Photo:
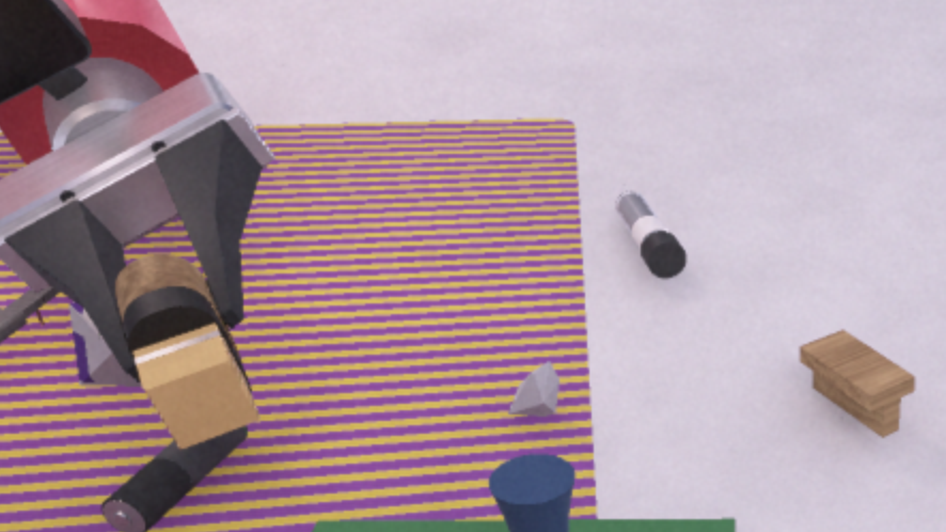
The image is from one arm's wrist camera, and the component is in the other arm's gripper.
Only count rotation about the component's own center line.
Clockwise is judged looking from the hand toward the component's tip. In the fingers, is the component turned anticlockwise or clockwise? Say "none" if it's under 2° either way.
anticlockwise
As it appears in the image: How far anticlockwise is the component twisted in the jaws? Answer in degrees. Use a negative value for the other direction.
-13
